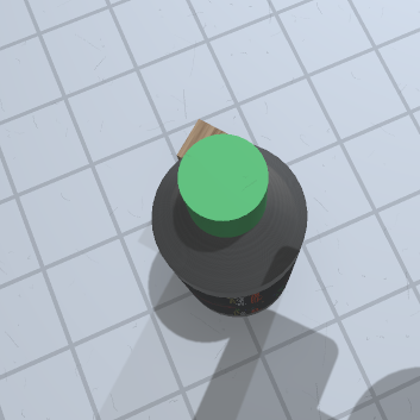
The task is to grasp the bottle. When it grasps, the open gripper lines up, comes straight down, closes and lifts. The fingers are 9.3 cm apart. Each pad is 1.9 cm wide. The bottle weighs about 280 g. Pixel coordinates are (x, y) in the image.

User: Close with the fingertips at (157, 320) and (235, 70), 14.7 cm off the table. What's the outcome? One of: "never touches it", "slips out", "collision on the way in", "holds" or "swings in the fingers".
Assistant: holds
